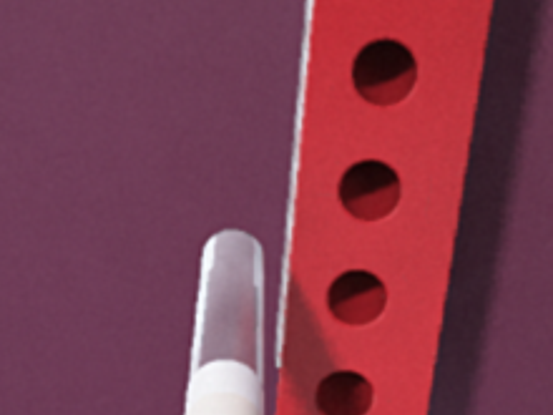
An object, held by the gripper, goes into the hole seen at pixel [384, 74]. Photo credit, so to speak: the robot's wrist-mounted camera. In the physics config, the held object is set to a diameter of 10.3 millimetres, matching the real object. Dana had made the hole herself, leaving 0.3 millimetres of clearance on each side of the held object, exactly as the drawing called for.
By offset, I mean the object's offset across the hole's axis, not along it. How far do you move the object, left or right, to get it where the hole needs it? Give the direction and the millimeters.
23.7 mm right
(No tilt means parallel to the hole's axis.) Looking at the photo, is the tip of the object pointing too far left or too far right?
It's pointing too far left.
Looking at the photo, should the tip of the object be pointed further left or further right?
It should be pointed further right.
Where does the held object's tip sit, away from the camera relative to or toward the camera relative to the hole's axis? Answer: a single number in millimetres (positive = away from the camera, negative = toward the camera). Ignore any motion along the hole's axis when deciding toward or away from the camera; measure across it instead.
27.2
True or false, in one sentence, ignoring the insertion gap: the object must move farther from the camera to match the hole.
False, it must not move farther from the camera.
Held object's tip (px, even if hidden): (233, 257)
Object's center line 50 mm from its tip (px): (226, 388)
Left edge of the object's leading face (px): (206, 256)
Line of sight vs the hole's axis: 14°
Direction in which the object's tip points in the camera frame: [-0.01, -0.55, 0.84]
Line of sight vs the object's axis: 21°
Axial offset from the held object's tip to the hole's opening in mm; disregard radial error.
Unclear when looking along the axis: about 0 to 25 mm. A side view would settle it.
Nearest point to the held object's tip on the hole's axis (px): (387, 102)
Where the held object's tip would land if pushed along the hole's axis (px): (239, 221)
